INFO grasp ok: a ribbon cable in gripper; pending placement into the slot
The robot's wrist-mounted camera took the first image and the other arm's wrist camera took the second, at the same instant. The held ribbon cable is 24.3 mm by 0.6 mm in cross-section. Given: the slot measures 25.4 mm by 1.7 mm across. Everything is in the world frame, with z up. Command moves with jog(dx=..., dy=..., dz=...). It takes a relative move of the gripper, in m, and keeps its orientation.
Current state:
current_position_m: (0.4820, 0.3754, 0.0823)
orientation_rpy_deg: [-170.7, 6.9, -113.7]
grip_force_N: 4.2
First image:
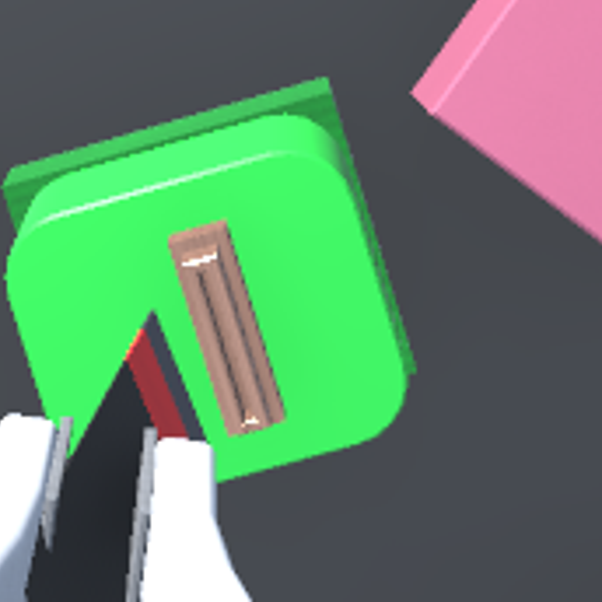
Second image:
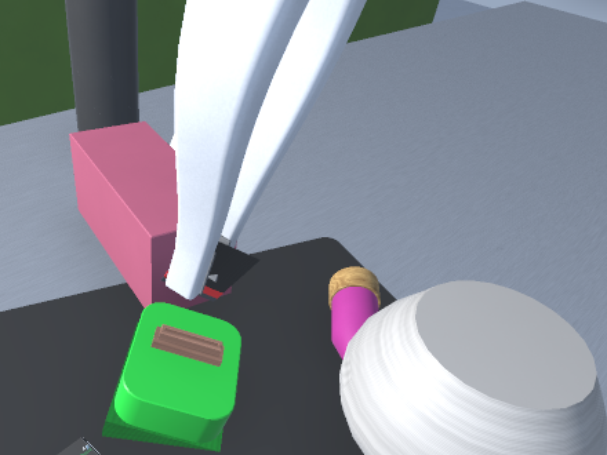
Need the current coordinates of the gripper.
(0.4820, 0.3754, 0.0823)
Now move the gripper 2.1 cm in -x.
jog(dx=-0.0210, dy=0.0000, dz=0.0000)
